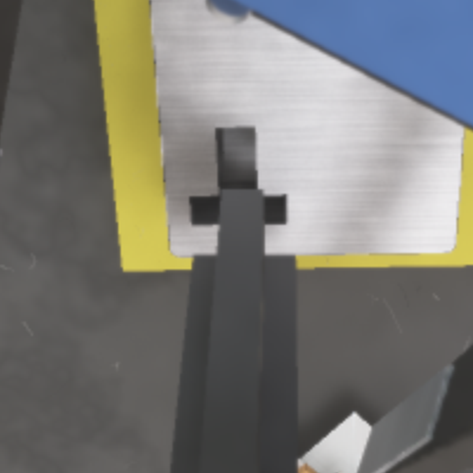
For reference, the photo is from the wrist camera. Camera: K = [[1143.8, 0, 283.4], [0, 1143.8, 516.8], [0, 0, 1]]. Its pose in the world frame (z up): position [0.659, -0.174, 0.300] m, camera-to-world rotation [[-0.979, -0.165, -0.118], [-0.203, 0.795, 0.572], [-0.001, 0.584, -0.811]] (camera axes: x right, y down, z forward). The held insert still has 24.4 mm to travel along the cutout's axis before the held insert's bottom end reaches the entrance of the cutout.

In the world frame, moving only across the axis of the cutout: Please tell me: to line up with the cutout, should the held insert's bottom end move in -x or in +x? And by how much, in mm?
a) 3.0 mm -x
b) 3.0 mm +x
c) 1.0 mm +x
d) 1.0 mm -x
b
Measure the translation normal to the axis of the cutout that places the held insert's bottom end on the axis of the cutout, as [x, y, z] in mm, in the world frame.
[3.0, -4.0, 0.0]
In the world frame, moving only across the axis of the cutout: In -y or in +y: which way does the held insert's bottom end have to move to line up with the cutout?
-y
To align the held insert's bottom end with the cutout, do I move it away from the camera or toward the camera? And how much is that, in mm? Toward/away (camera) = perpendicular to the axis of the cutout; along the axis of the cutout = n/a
4.2 mm toward
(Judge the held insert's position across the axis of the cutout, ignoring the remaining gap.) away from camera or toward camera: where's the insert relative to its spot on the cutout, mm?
away from camera, 4.2 mm
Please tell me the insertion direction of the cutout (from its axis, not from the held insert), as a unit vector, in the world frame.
[0.00, 0.00, -1.00]
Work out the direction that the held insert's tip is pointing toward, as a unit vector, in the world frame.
[0.03, -0.16, -0.99]
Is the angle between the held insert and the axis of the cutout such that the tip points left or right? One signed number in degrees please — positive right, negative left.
-0.9
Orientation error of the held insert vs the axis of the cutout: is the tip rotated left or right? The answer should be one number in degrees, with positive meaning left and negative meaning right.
0.9
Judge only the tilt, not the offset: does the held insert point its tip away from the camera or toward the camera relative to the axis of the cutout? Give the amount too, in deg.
9.3° toward
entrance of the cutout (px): [237, 177]
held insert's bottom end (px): [244, 236]
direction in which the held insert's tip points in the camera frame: [0.00, -0.71, 0.71]
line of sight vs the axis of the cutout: 19.3°
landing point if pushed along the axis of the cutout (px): [247, 196]
